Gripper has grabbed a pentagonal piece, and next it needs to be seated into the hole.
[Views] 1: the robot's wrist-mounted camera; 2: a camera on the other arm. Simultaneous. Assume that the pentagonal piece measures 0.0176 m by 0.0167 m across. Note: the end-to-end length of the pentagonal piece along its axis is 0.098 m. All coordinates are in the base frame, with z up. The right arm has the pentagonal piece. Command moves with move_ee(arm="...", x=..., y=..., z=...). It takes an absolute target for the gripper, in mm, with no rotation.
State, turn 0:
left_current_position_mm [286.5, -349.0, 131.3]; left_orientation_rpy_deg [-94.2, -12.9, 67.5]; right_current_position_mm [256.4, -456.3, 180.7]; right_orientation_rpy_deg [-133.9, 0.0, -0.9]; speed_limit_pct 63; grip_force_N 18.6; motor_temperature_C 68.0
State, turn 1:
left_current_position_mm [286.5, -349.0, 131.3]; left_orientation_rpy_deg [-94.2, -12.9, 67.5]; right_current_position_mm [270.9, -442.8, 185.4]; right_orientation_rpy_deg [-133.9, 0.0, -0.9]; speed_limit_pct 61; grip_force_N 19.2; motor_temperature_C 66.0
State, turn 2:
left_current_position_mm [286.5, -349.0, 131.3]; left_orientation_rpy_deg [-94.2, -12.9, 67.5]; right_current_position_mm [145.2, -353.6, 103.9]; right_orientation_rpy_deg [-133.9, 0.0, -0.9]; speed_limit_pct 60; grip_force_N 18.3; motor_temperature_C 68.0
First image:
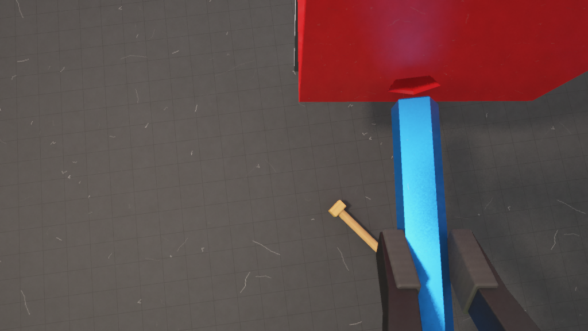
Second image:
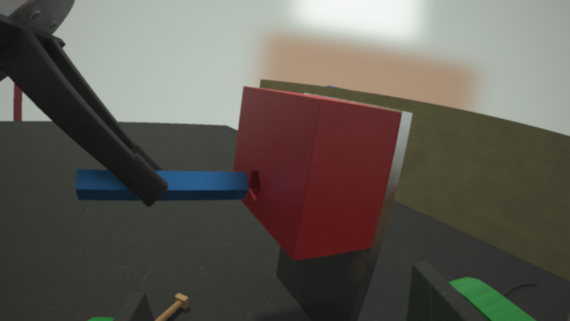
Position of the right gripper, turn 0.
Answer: [256.4, -456.3, 180.7]
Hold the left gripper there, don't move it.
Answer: move_ee(arm="left", x=286.5, y=-349.0, z=131.3)
